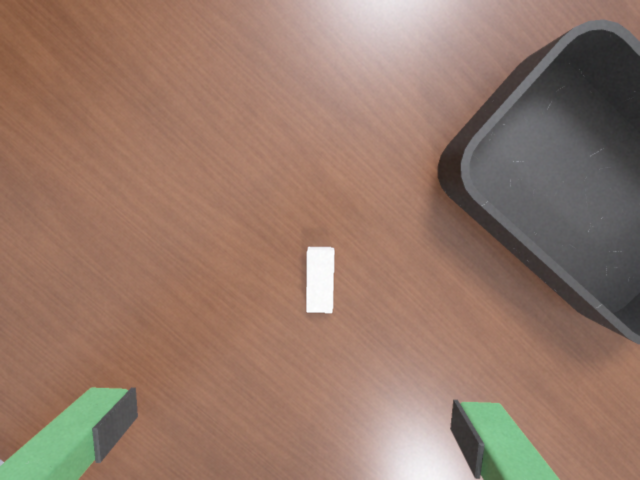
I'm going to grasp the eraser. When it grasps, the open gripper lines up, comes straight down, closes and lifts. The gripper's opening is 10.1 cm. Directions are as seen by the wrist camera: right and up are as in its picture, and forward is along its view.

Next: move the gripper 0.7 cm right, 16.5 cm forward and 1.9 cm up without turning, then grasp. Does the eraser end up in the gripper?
No

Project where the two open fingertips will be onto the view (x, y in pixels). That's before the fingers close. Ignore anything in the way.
[255, 280] and [379, 284]

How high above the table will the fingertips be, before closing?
1.4 cm

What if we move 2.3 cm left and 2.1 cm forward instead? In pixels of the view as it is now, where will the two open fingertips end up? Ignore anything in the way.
[108, 374] and [369, 384]

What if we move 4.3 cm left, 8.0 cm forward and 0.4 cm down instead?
[139, 339] and [318, 345]

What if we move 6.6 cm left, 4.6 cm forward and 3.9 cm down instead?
[51, 436] and [268, 445]

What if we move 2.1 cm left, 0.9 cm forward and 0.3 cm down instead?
[91, 397] and [379, 408]

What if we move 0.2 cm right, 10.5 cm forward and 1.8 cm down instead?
[230, 349] and [388, 355]
